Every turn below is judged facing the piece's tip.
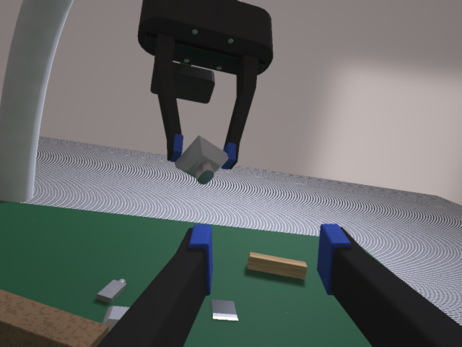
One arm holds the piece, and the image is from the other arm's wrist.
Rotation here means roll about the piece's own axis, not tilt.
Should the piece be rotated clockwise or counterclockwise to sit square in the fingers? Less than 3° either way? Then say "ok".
counterclockwise
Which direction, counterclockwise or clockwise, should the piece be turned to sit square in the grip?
counterclockwise
